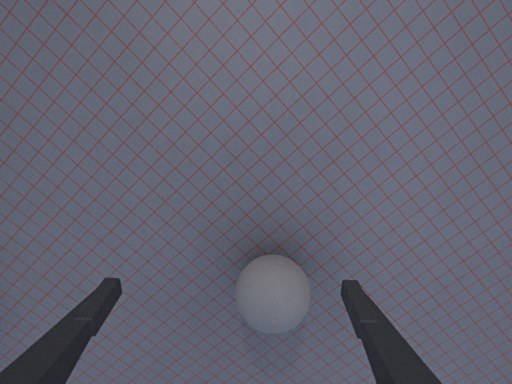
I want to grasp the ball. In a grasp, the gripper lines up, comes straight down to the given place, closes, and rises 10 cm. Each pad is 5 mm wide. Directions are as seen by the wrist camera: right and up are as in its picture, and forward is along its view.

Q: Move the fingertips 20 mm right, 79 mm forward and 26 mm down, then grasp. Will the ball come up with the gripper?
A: Yes

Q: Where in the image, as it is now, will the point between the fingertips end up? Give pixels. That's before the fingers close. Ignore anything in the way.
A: (271, 289)

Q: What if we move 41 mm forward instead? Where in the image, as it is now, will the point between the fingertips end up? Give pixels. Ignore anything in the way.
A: (237, 263)

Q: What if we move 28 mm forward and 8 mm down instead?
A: (235, 284)
